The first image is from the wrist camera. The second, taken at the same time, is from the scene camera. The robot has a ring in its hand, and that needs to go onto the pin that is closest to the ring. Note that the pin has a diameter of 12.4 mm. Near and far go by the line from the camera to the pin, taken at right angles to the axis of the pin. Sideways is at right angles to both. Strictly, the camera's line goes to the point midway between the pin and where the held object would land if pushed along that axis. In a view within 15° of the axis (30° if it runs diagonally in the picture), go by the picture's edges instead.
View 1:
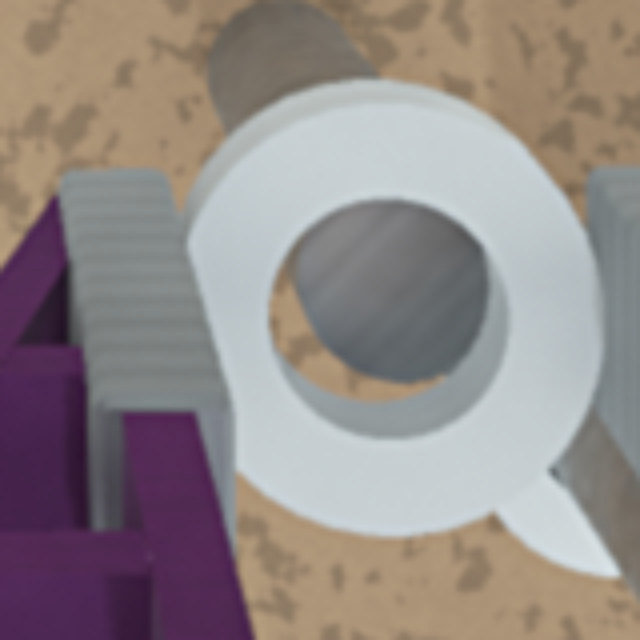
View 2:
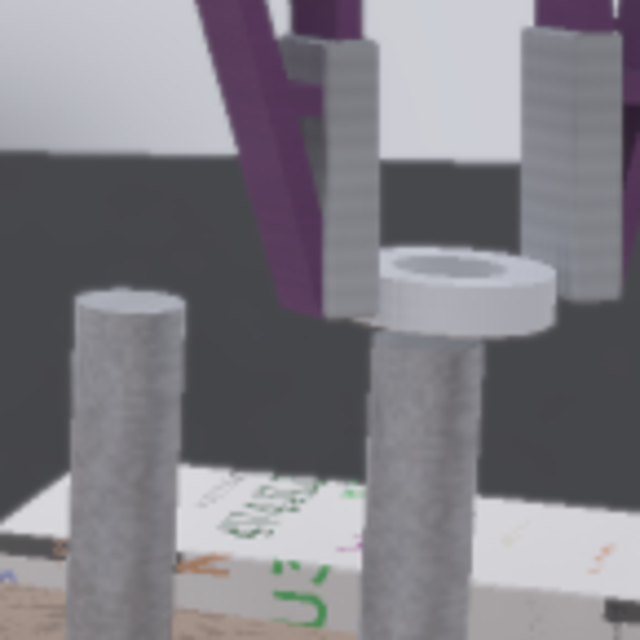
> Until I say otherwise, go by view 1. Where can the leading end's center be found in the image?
x=373, y=285
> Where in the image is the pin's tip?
x=402, y=276
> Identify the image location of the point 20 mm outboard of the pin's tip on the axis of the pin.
x=475, y=396
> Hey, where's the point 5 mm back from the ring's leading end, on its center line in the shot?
x=386, y=314
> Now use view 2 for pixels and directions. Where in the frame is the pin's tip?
x=428, y=339
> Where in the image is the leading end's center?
x=447, y=316
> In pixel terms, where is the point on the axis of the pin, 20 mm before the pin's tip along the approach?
x=437, y=162
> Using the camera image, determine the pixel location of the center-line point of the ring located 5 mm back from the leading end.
x=450, y=272
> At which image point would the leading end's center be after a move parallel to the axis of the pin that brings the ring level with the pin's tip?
x=446, y=338
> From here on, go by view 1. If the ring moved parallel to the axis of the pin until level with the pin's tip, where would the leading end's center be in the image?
x=365, y=272
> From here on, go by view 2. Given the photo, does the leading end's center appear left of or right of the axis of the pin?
Right
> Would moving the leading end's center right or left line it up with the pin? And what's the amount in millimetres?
2 mm left
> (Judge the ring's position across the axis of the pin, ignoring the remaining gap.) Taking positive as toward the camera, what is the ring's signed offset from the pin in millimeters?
-1 mm
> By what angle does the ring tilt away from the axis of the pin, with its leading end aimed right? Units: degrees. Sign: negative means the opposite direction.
0
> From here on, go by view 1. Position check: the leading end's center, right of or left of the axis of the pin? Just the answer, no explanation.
Left
